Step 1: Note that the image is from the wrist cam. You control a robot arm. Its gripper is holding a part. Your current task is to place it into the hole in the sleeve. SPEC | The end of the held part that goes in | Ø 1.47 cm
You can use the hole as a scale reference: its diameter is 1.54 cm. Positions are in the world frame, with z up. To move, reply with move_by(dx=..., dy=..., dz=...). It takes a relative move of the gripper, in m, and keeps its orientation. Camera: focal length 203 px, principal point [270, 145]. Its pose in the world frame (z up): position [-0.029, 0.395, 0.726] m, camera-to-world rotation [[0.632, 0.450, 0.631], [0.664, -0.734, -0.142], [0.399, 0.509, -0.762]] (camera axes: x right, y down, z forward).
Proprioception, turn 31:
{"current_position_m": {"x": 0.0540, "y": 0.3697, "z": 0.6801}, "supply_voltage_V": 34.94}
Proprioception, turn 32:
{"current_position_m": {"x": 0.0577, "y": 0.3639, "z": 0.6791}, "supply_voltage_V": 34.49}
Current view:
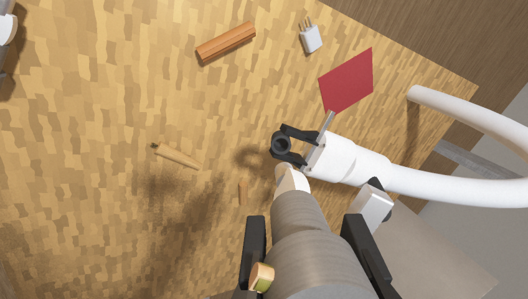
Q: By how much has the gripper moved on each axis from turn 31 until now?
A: {"x": 0.0037, "y": -0.0058, "z": -0.0010}

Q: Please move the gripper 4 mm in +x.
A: move_by(dx=0.0040, dy=0.0000, dz=0.0000)

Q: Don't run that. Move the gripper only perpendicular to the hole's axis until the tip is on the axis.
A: move_by(dx=0.0020, dy=-0.0021, dz=0.0008)
